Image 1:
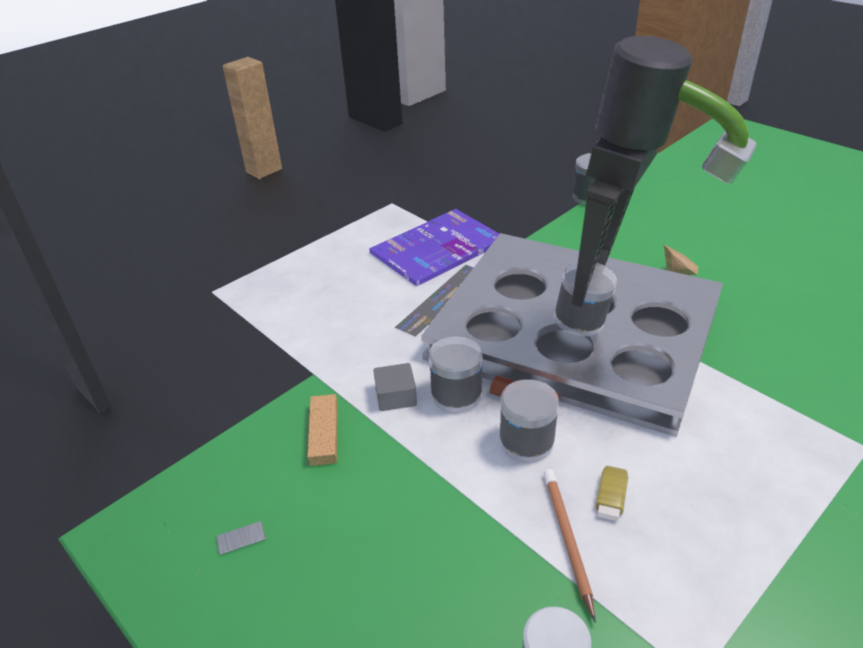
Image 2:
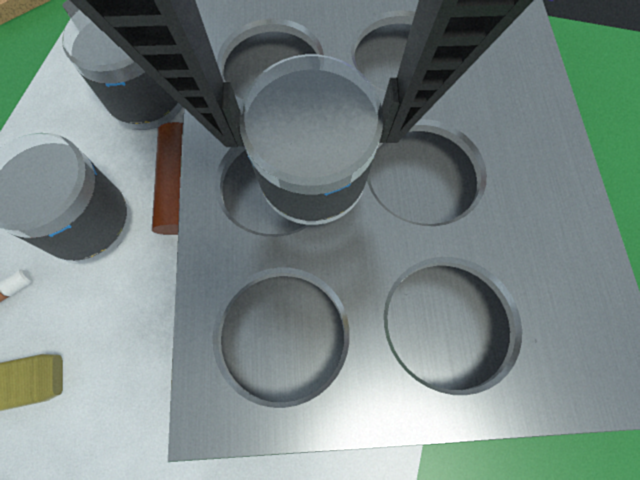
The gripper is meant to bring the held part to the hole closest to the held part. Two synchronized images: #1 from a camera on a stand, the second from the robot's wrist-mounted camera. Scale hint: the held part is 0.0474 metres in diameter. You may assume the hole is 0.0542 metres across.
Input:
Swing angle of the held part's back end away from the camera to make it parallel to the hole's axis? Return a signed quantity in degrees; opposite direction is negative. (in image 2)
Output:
7
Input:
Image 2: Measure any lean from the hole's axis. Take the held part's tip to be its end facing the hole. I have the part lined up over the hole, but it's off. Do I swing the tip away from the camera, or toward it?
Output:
Toward the camera.
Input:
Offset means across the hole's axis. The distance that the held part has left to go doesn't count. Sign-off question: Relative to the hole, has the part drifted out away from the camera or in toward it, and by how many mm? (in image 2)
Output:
In toward the camera, 7 mm
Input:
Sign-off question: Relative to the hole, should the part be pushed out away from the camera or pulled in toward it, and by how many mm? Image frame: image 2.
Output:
Out away from the camera, 7 mm
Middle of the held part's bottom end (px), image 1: x=578, y=320
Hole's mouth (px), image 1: x=564, y=342
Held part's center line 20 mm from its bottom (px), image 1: x=583, y=304
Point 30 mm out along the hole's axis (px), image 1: x=567, y=317
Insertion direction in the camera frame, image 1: [0.04, 0.78, 0.63]
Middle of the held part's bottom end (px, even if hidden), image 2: x=312, y=174
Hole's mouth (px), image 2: x=275, y=180
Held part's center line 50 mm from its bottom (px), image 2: x=311, y=120
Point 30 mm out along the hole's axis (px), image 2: x=268, y=147
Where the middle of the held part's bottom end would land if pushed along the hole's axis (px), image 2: x=313, y=189
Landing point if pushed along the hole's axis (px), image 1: x=577, y=332
